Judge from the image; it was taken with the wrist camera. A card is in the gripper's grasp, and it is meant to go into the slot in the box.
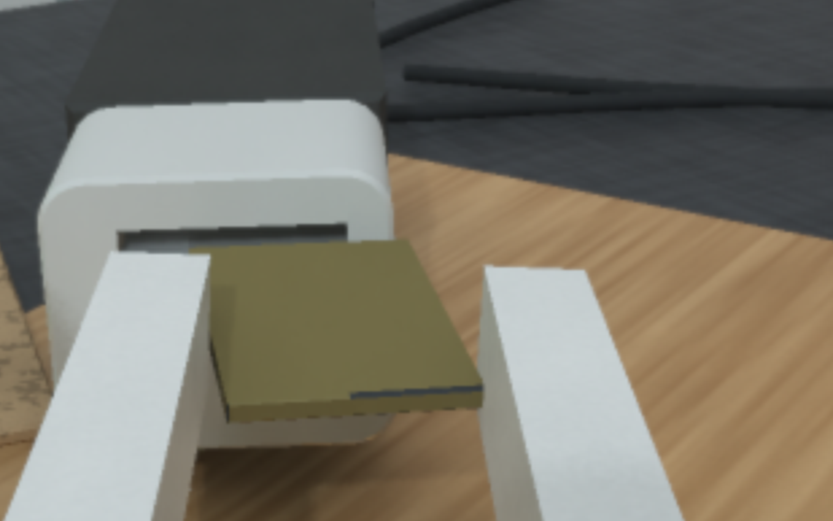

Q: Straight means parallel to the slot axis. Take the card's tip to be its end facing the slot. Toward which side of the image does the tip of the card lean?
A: Left

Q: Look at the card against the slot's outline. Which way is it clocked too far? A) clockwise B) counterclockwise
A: A

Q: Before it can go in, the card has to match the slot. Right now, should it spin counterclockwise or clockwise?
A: counterclockwise

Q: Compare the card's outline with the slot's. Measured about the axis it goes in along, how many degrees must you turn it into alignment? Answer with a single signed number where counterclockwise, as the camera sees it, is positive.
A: +4 degrees

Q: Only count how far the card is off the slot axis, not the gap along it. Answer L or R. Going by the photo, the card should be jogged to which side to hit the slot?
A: L

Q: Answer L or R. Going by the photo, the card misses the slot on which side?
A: R

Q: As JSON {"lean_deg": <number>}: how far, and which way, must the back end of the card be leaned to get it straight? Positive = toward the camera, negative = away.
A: {"lean_deg": 4}

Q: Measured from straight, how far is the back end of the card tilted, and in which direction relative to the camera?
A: 4°, away from the camera

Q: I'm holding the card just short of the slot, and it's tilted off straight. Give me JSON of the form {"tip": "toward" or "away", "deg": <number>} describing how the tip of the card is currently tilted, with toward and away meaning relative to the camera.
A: {"tip": "toward", "deg": 4}
